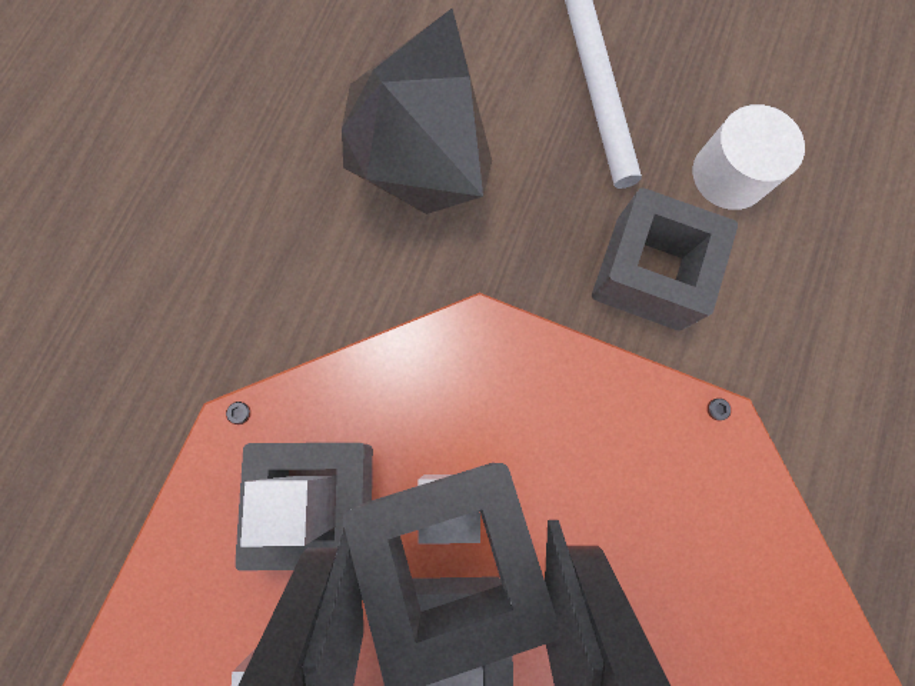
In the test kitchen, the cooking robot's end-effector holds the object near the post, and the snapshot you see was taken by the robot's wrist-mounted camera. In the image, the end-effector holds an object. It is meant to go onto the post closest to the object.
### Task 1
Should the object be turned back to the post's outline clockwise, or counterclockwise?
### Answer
clockwise
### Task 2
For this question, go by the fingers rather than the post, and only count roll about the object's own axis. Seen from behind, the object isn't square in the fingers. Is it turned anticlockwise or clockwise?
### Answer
anticlockwise
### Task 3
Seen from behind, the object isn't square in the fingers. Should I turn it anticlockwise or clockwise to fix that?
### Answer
clockwise
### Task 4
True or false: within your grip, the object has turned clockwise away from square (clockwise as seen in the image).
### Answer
False
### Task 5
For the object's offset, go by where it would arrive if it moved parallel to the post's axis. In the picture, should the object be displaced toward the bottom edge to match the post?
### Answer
No
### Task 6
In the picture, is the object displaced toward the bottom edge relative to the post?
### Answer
Yes
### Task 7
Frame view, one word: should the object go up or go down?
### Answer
up
